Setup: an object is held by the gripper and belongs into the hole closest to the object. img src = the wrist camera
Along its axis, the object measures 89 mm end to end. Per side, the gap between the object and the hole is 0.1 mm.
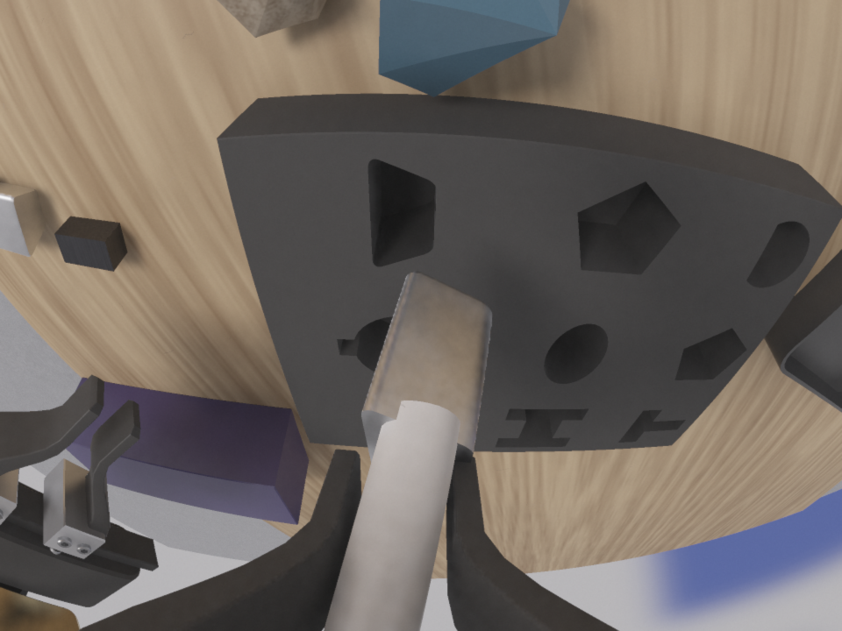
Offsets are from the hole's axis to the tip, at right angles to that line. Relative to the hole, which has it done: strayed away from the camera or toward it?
away

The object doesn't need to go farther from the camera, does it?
No, it doesn't.

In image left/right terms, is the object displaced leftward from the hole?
No

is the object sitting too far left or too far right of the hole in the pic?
too far right

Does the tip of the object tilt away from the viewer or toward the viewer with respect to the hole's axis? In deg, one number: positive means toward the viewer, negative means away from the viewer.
2

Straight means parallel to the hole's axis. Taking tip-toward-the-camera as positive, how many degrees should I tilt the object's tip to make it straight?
-2 degrees

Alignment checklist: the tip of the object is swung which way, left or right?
right

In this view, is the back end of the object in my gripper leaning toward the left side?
Yes
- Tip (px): [447, 333]
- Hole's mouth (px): [402, 218]
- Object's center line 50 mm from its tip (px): [386, 598]
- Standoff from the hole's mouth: 33.5 mm
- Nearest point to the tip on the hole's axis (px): [391, 316]
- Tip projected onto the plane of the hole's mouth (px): [445, 233]
